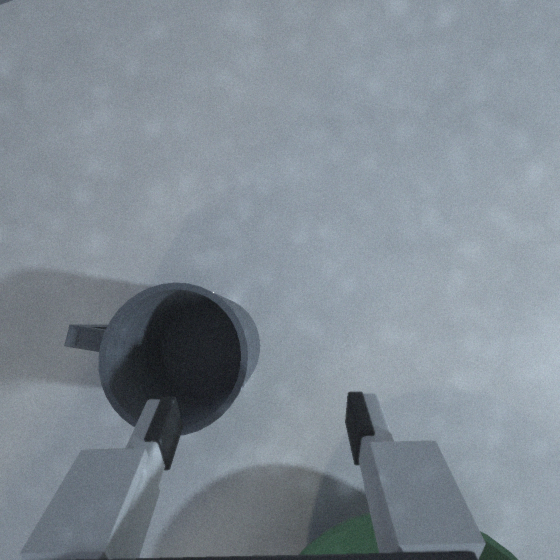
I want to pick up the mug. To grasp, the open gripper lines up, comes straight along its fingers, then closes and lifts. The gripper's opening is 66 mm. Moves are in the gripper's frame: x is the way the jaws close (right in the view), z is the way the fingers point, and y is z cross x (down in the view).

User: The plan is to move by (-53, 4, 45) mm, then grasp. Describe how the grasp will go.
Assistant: A finger hits the mug on the way in.

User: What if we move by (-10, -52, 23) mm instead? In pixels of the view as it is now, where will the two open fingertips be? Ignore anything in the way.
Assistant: (147, 270) and (317, 264)

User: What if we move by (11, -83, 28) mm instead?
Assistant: (189, 182) and (375, 176)

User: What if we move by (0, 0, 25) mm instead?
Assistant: (194, 368) and (335, 364)

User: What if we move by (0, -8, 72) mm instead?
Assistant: (211, 302) and (323, 298)

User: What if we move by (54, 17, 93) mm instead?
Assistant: (300, 315) and (398, 312)

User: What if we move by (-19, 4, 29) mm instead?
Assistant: (159, 369) and (294, 365)

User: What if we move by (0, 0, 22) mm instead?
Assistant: (193, 373) and (337, 369)

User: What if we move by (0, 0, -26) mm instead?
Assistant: (157, 478) and (361, 473)
